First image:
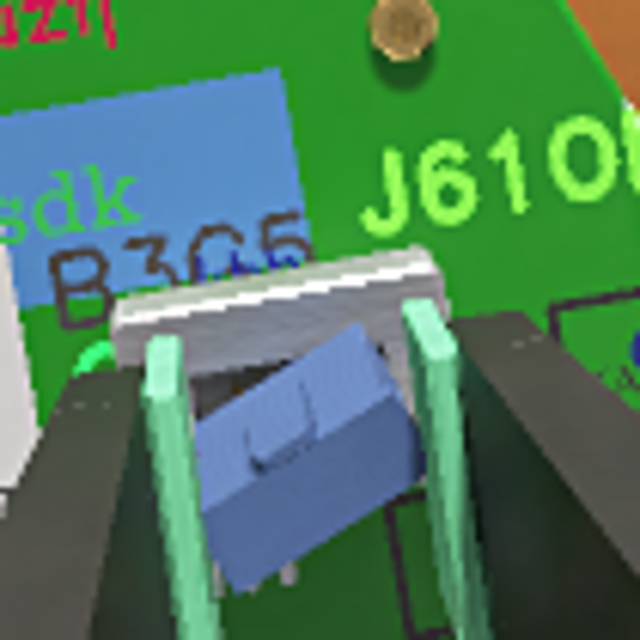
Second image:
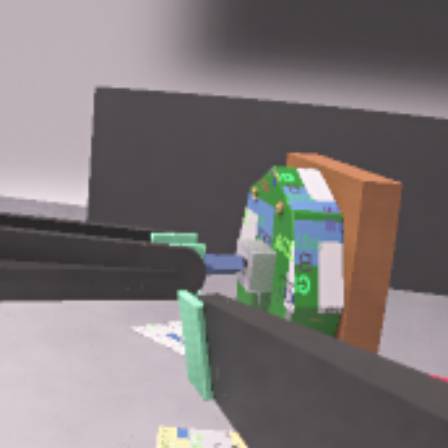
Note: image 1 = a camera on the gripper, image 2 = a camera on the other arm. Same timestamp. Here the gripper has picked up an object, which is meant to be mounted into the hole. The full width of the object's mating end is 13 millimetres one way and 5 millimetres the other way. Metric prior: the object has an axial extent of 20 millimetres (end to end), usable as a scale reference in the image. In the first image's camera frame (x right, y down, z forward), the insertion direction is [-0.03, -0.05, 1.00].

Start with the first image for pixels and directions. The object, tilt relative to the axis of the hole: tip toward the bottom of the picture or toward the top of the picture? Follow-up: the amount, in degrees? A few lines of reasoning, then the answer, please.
Tip at x=295, y=402
10 mm back along its center line: x=305, y=446
If it were straight, that would be at x=301, y=433
The difference has a component of 13.2 px toward the bottom of the picture
At about 15.58 px/mm, that's 13.2 / 15.58 = 0.8 mm
Its tail end leans asin(0.8 / 10) = 5° that way, so its tip points toward the top of the picture
Answer: 5° up
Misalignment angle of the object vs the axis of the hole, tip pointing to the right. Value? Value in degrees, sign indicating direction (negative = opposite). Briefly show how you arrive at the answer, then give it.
Tip at x=295, y=402
10 mm back along its center line: x=305, y=446
If it were straight, that would be at x=301, y=433
The difference has a component of 3.4 px to the right
At about 15.73 px/mm, that's 3.4 / 15.73 = 0.2 mm
Its tail end leans asin(0.2 / 10) = 1° that way, so its tip points to the left
Answer: -1
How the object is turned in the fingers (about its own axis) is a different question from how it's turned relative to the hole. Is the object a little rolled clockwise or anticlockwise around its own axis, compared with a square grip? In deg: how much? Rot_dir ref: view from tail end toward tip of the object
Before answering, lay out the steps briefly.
Across its tip, its midline runs from x=214, y=453 to x=377, y=350
Square in the fingers, that would run from x=200, y=416 to x=391, y=388
So it's rolled about 25° anticlockwise
Answer: 25° anticlockwise
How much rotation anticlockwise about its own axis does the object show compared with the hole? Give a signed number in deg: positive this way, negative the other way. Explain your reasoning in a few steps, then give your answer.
Across its tip, its midline runs from x=214, y=453 to x=377, y=350
Matched to the hole, that would run from x=200, y=419 to x=390, y=385
So it's rolled about 23° anticlockwise
Answer: 23
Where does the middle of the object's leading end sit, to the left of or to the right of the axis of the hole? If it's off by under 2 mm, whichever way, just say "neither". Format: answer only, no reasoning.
neither
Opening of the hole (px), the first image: x=292, y=399
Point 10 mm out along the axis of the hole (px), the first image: x=298, y=430
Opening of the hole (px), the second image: x=242, y=264
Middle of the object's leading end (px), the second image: x=239, y=264
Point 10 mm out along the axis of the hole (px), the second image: x=215, y=263
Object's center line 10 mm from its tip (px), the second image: x=212, y=265
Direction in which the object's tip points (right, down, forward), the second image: [1.00, -0.03, 0.01]
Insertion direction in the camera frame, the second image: [1.00, 0.05, 0.02]
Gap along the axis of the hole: 1.3 mm
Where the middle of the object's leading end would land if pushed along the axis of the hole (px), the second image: x=242, y=264
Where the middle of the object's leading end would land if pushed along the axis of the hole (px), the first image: x=295, y=398
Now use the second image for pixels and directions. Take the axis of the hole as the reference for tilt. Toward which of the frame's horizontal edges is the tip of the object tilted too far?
Toward the top edge
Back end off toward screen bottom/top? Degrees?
Toward screen bottom, 5°
